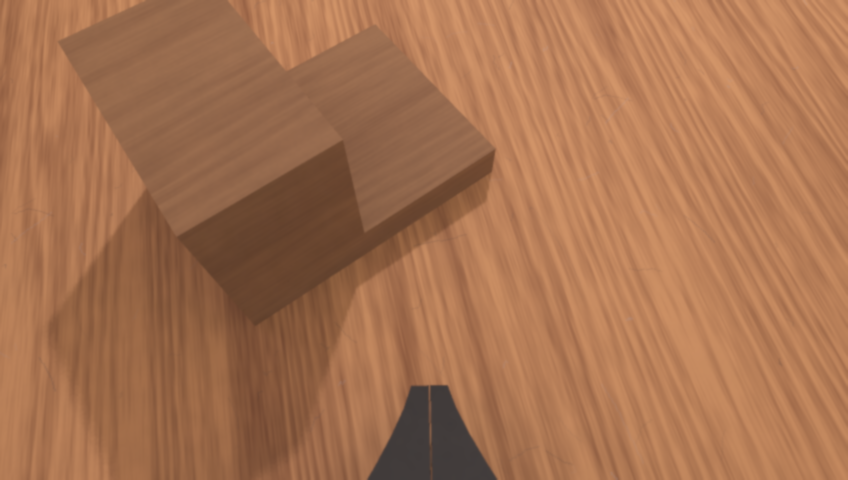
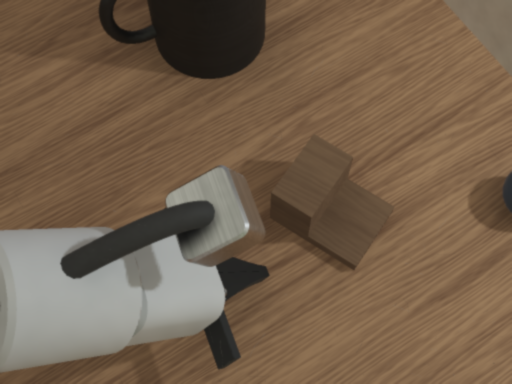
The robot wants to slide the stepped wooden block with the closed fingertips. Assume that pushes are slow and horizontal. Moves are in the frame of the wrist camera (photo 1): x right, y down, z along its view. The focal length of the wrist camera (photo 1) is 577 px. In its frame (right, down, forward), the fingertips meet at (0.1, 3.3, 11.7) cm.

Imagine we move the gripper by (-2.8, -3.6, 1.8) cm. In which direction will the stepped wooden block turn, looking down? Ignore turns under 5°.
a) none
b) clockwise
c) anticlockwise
a
